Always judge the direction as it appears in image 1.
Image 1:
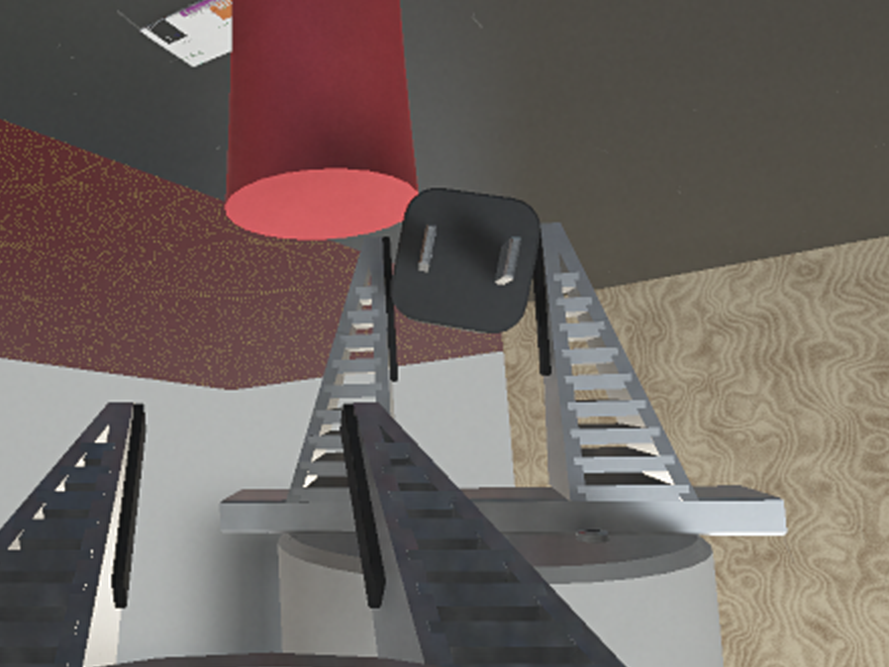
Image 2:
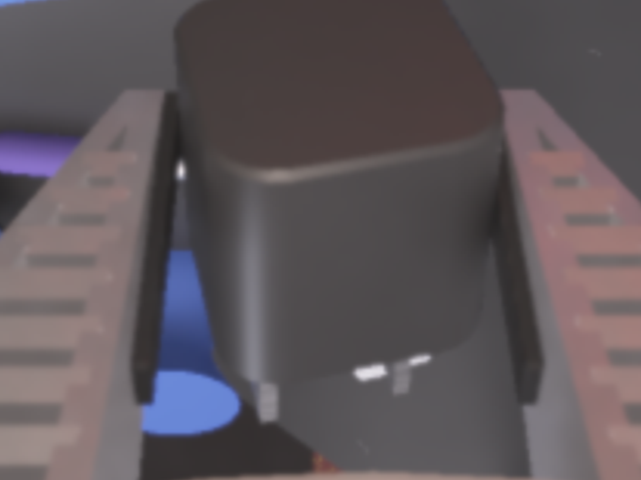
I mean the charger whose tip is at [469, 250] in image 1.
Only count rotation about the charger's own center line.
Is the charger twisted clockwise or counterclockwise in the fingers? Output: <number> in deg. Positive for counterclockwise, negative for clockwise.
-13.8
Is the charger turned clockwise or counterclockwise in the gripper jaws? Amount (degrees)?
13.8° clockwise
